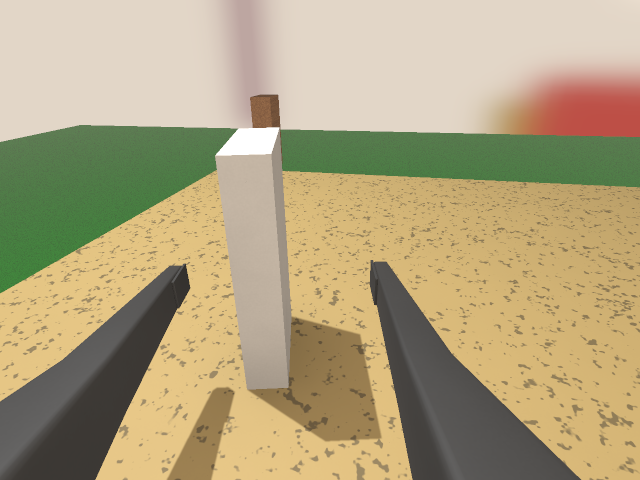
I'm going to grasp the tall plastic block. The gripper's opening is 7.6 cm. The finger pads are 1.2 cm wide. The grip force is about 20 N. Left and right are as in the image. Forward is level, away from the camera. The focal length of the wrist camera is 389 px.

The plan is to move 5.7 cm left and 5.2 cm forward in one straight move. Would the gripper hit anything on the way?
Yes

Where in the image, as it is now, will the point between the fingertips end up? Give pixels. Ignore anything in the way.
(183, 226)

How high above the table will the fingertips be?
5.3 cm

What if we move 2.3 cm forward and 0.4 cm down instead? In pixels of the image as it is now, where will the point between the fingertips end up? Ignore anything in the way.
(284, 256)

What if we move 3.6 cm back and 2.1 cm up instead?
(263, 275)

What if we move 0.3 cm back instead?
(278, 278)

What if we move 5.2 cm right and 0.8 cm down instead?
(401, 287)

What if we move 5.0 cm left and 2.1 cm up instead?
(150, 231)

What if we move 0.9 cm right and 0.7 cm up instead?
(299, 259)

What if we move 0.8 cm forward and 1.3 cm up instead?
(278, 238)

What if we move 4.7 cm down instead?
(285, 360)
